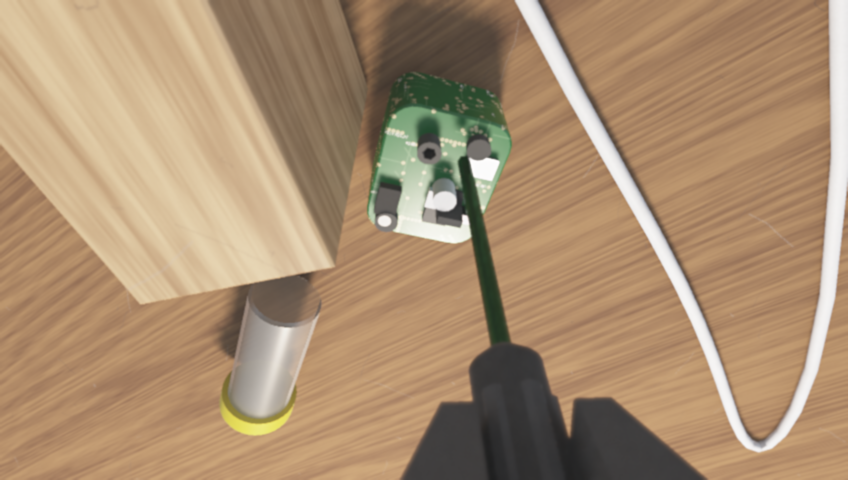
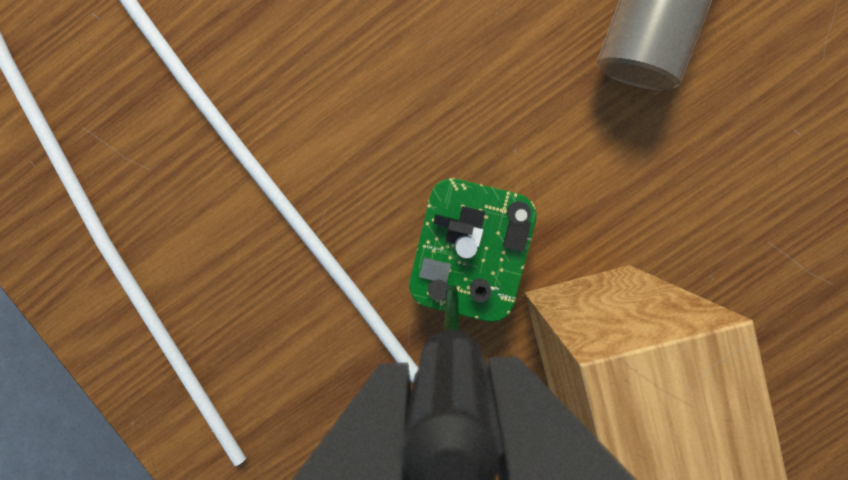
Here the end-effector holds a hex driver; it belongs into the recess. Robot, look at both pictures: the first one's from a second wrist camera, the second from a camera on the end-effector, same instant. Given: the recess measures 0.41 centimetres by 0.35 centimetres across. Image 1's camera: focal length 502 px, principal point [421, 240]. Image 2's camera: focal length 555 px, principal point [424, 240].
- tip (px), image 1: [463, 160]
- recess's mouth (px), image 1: [429, 153]
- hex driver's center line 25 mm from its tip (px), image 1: [474, 214]
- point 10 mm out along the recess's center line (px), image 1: [430, 173]
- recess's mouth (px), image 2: [480, 291]
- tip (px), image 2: [452, 289]
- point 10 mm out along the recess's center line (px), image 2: [483, 298]
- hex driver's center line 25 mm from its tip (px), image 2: [451, 308]
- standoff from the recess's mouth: 1.8 mm
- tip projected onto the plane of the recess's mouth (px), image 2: [451, 288]
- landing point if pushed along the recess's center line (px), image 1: [463, 157]
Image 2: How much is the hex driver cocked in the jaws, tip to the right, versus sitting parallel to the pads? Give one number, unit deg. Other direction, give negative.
1.6
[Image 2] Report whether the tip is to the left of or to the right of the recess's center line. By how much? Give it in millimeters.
9.6 mm left
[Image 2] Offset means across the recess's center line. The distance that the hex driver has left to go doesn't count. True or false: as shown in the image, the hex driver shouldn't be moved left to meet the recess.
True
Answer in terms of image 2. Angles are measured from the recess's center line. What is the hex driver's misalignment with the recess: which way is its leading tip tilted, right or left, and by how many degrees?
Right, 1.6 degrees
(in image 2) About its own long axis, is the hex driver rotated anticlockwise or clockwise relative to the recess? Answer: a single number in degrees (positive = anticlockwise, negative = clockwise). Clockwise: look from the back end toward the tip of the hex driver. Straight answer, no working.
17.1
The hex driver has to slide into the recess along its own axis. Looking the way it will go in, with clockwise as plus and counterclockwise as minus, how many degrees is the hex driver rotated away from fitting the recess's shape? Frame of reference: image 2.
-17.1°
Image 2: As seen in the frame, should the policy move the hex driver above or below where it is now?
Below
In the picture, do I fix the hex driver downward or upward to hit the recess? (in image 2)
Fix it downward in the picture.
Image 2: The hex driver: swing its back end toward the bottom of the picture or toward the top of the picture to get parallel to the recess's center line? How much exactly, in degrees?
0.4 degrees up
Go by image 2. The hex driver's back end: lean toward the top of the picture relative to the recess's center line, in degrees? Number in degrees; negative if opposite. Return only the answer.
-0.4
